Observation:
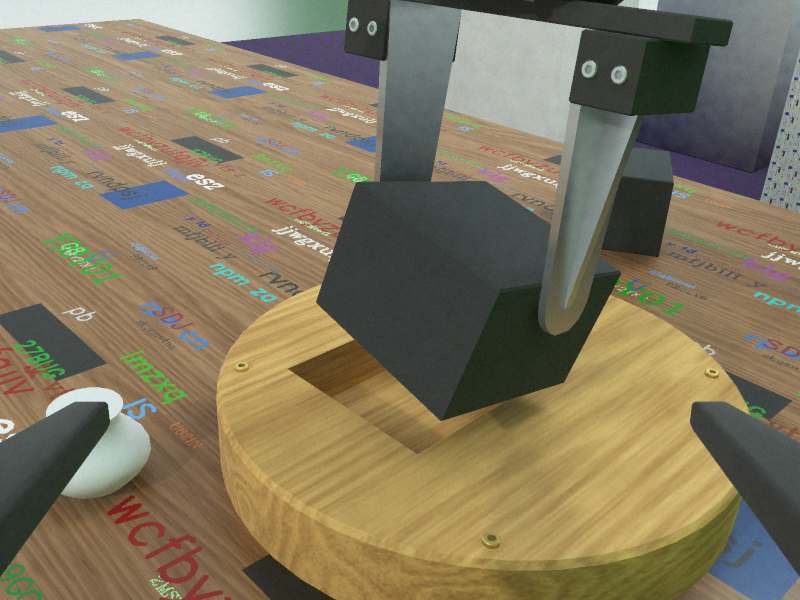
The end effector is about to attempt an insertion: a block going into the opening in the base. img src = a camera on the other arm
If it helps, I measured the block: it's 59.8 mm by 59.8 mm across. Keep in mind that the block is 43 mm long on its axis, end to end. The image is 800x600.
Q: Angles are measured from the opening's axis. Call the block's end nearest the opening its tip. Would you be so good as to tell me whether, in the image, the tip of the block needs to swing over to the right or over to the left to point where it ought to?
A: It needs to swing 16.4° over to the right.
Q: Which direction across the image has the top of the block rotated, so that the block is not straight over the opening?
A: Right
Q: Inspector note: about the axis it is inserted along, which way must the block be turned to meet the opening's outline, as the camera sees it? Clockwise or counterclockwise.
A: counterclockwise
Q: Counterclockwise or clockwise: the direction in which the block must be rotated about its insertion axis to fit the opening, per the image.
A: counterclockwise
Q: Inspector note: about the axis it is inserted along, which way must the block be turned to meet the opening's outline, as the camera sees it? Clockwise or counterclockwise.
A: counterclockwise
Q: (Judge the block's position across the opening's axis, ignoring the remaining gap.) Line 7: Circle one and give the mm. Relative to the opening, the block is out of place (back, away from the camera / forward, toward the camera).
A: Forward, toward the camera, 11.9 mm
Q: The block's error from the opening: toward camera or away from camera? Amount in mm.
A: Toward camera, 11.9 mm.
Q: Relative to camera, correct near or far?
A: Far
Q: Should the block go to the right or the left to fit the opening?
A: It should go to the left.
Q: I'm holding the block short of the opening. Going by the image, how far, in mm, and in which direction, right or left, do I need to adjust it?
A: 7.8 mm, left
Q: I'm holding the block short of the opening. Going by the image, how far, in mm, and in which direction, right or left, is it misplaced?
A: 7.8 mm, right
